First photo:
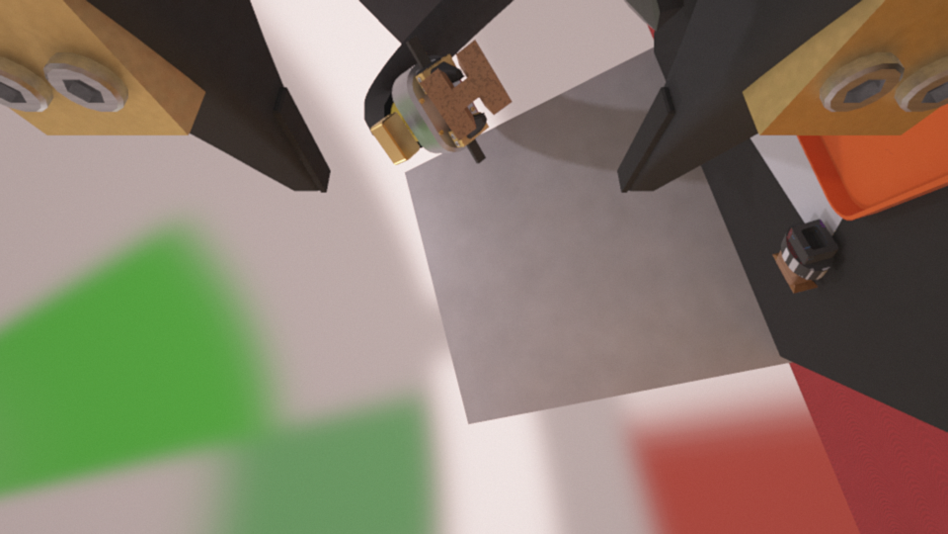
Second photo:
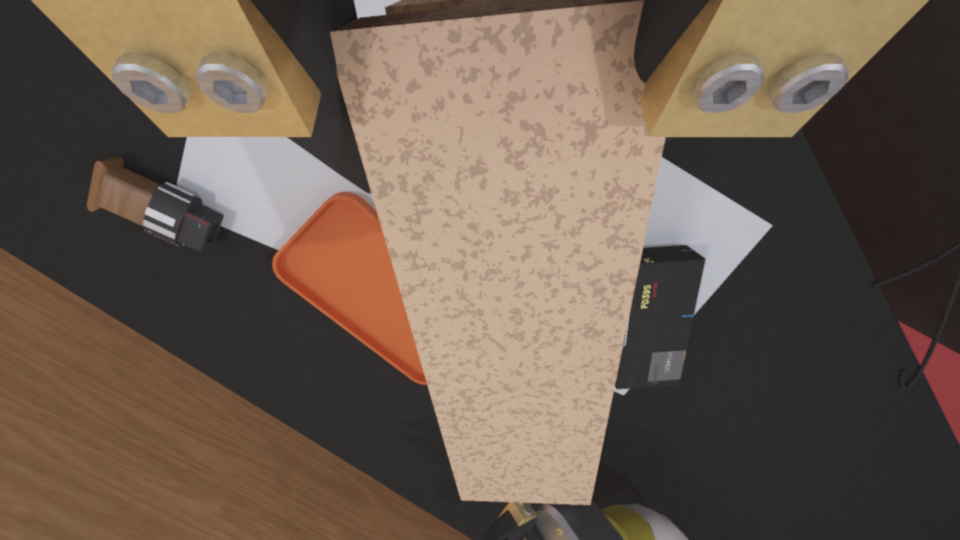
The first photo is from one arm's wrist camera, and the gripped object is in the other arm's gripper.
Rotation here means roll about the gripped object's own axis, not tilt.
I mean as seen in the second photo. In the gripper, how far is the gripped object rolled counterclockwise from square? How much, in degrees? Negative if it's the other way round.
-4.0
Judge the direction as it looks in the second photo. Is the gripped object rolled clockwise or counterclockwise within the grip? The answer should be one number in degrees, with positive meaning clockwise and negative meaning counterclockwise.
4.0
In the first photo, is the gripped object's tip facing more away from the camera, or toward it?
toward
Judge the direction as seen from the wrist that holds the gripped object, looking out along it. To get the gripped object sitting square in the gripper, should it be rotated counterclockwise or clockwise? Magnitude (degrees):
counterclockwise, 4.0°
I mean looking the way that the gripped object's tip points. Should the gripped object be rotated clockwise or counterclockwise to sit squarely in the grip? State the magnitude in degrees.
counterclockwise, 4.0°
